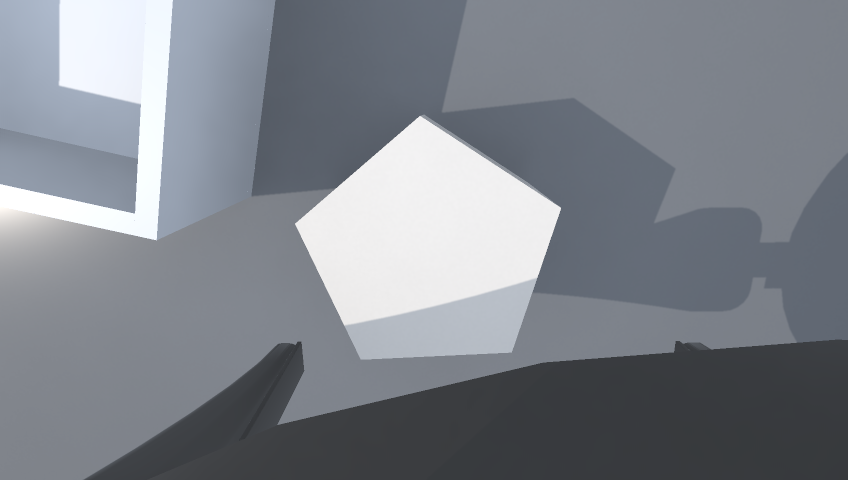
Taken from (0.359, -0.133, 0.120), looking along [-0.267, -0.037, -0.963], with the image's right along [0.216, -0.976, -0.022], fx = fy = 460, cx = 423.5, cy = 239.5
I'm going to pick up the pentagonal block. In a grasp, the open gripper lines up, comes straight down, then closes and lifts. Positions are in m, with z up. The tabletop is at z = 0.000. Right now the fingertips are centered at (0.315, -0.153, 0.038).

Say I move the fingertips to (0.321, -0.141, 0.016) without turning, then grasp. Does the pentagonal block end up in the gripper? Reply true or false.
true

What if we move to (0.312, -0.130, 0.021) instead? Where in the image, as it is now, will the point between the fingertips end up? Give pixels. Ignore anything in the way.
(381, 311)

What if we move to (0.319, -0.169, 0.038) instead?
(570, 354)
